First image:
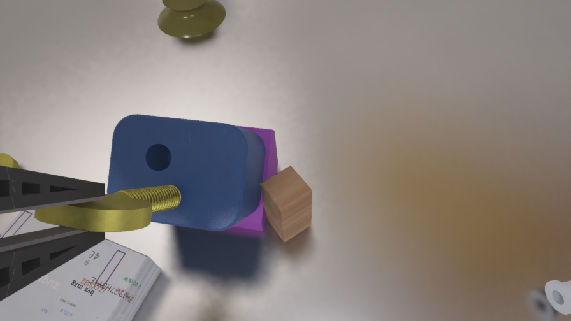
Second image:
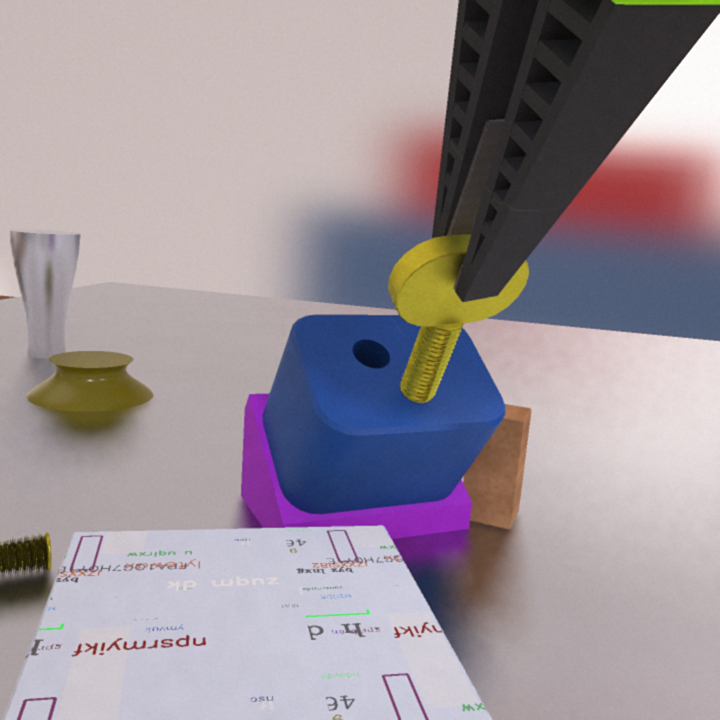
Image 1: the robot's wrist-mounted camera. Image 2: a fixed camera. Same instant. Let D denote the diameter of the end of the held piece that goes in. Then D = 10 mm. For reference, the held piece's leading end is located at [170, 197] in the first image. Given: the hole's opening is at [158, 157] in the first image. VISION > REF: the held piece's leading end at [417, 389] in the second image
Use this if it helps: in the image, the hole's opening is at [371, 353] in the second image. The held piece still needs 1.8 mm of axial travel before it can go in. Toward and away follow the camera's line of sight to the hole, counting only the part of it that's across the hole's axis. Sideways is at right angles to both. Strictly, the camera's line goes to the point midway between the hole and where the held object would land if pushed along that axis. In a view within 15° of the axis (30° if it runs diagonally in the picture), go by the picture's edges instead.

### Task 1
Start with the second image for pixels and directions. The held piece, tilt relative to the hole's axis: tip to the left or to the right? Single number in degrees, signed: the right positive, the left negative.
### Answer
5

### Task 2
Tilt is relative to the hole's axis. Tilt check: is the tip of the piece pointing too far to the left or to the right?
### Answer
right
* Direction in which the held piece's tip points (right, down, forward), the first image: [0.26, 0.00, 0.97]
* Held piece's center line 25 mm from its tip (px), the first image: [129, 204]
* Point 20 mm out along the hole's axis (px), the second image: [394, 302]

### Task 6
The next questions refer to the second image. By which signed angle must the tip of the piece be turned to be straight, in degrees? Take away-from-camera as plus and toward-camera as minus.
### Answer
-5°
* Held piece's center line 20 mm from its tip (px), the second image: [436, 339]

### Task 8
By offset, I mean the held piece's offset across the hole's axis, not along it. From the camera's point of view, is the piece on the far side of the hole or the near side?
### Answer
The near side
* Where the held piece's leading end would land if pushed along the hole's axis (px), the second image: [414, 394]
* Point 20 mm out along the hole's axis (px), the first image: [131, 157]
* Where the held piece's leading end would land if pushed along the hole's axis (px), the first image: [172, 196]
